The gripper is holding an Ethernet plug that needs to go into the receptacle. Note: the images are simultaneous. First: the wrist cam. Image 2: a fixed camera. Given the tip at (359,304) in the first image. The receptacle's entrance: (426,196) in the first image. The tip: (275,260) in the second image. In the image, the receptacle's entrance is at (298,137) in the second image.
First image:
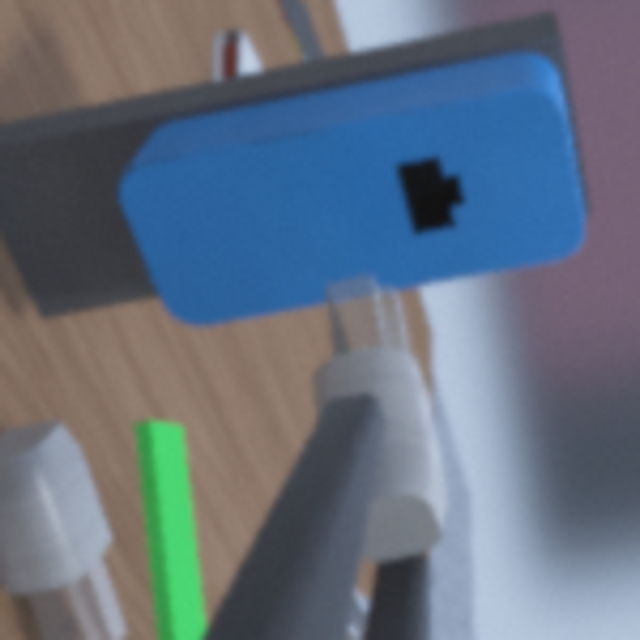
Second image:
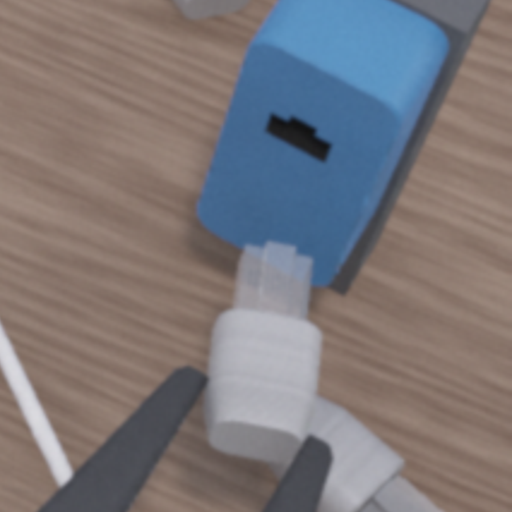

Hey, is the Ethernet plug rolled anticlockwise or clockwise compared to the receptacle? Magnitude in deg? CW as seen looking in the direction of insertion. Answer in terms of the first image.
0.0°
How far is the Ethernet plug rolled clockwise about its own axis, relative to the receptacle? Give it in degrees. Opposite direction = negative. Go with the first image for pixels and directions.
0.0
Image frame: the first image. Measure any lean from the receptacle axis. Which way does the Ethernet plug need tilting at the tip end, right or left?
Right
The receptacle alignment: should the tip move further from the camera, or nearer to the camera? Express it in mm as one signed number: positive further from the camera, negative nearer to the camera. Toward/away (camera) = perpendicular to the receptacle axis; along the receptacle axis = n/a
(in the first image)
-10.3
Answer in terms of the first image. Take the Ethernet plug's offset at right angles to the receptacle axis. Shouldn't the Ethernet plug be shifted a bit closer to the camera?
Yes
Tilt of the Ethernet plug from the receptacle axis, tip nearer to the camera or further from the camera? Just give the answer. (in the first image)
nearer
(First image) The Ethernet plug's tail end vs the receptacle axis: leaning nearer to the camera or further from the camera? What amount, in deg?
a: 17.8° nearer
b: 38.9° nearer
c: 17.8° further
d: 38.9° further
c
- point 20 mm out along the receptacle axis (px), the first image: (420,254)
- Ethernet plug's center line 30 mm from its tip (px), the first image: (385,483)
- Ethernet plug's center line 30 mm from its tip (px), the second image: (258,407)
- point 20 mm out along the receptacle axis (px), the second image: (244,222)
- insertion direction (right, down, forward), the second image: [0.56, -0.72, 0.41]
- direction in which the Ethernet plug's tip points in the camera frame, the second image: [0.22, -0.79, 0.57]
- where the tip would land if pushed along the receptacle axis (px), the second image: (321,186)
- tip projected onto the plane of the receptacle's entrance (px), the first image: (369,249)
